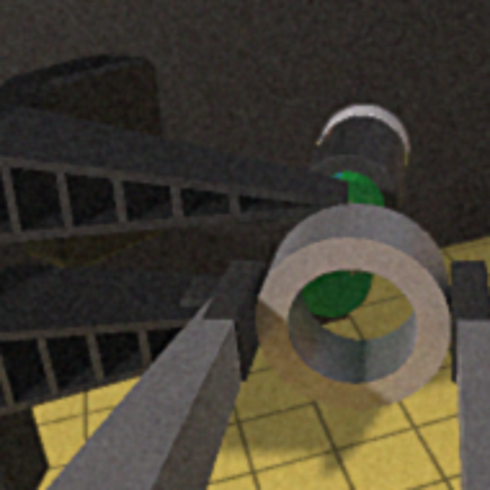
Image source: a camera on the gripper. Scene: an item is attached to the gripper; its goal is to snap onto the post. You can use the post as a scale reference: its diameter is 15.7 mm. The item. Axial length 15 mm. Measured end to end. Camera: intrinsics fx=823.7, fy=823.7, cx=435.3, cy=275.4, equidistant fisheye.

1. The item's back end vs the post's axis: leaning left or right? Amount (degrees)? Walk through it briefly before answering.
Leading end at (359, 287)
10 mm back along its center line: (354, 314)
If it were straight, that would be at (354, 314)
The difference has a component of 0.0 px left
At about 6.17 px/mm, that's 0.0 / 6.17 = 0.0 mm
Its back end leans asin(0.0 / 10) = 0° that way
Answer: 0 deg
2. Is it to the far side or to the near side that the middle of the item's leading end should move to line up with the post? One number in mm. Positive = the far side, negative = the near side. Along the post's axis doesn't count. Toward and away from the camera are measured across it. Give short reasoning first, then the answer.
Leading end at (359, 287), post at (328, 278)
Gap along the axis ≈ 5.6 mm
Pushed straight on, it lands at (362, 273)
Its miss has a component of 12.6 px to the near side
Scale that way ≈ 5.0 px/mm
Offset = 12.6 / 5.0 = 2.5 mm
Answer: 2.5
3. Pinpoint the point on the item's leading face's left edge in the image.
(273, 267)
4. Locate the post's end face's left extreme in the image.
(286, 268)
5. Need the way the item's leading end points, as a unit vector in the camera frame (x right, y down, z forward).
[0.00, -0.43, 0.90]
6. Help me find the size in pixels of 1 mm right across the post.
5.5
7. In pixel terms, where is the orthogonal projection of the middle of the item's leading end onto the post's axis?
(324, 292)
